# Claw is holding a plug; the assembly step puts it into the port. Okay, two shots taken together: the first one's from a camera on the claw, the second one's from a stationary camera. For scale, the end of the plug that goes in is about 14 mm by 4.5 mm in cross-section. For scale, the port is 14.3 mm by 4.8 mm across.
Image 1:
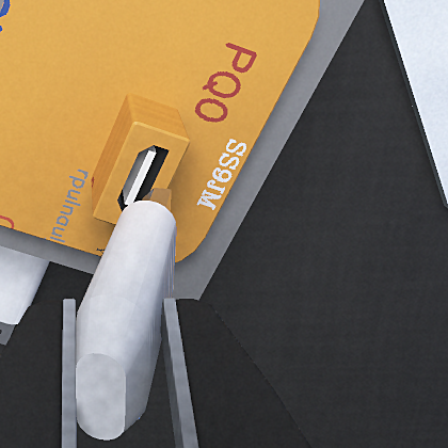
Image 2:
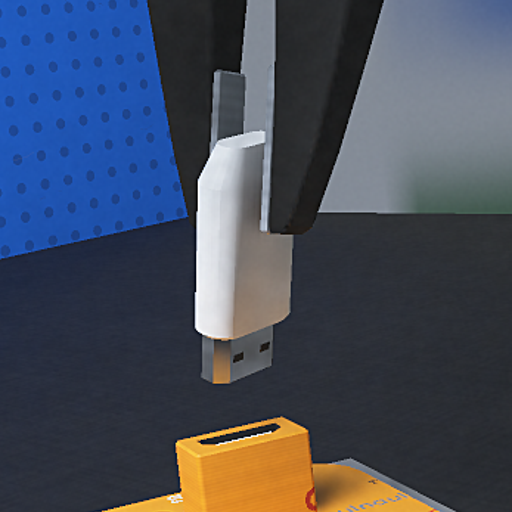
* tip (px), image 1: (155, 226)
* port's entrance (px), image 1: (140, 180)
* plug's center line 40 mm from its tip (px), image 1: (101, 395)
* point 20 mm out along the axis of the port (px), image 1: (152, 243)
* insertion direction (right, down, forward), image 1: [0.01, -0.43, 0.90]
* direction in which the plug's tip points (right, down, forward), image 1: [0.27, -0.37, 0.89]
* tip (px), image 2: (241, 370)
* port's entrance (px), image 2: (241, 434)
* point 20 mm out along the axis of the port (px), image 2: (227, 317)
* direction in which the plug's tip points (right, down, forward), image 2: [-0.03, 0.93, 0.35]
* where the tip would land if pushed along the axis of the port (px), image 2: (248, 428)
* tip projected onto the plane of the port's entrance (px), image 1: (149, 196)

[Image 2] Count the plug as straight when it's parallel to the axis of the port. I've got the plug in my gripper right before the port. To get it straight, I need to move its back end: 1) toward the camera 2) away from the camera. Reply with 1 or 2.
2

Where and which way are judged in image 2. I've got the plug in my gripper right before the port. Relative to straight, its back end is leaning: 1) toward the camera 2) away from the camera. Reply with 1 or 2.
1

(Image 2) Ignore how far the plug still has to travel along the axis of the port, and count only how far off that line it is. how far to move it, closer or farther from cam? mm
closer, 3.4 mm

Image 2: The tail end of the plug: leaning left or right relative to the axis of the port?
right

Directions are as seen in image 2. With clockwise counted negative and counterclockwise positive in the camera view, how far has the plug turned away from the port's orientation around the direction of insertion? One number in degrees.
+21°

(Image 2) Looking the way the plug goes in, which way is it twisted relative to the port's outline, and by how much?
Counterclockwise, 21°

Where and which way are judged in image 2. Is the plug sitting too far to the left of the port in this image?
No

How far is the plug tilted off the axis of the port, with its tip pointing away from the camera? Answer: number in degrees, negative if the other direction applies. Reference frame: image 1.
6
